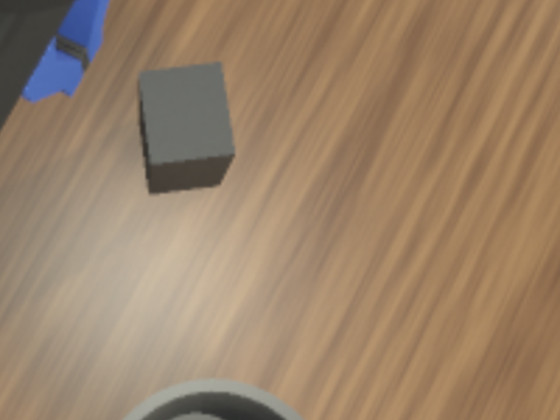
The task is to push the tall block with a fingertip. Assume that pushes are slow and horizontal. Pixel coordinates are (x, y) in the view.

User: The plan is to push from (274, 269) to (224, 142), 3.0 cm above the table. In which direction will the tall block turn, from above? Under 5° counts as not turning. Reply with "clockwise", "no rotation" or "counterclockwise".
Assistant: counterclockwise
